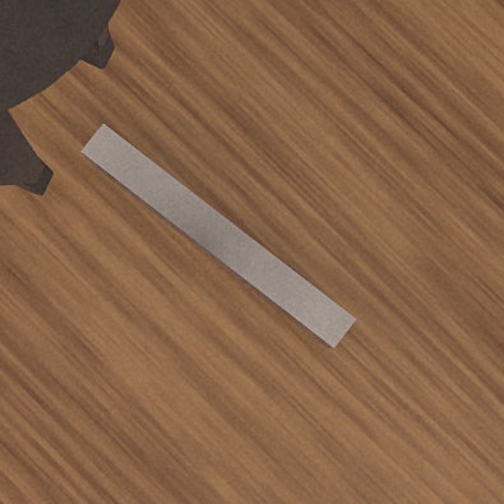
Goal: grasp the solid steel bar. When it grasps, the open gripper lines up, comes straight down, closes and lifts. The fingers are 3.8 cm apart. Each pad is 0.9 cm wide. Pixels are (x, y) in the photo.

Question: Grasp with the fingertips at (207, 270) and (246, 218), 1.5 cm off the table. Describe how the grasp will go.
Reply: It's held firmly, and lifts cleanly.
